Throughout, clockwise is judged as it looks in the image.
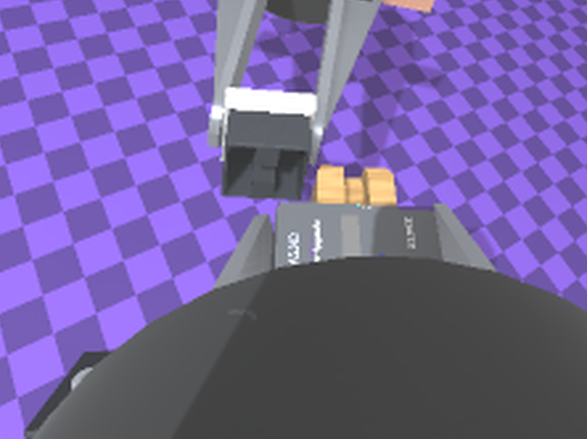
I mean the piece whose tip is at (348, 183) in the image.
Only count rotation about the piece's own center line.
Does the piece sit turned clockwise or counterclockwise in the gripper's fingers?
clockwise
